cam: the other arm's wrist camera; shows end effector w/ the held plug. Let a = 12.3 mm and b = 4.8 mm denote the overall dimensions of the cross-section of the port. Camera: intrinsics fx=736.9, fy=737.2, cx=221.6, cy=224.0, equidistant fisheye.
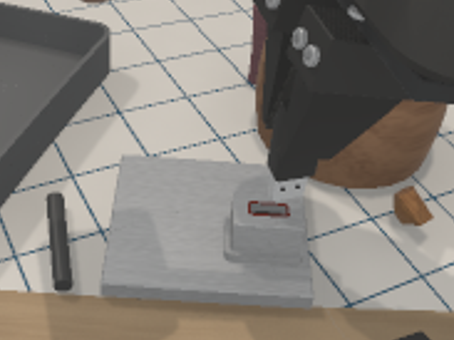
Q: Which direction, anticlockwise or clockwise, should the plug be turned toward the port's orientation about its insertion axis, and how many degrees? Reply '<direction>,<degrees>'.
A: clockwise,18.6
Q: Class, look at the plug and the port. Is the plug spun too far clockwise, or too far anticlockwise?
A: anticlockwise
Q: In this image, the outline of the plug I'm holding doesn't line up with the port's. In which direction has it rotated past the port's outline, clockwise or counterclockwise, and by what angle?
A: Counterclockwise, 18.6°.
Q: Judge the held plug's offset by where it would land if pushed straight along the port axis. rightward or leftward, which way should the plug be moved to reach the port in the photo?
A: leftward
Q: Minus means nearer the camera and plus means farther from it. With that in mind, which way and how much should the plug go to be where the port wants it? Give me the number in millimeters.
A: -2.8 mm
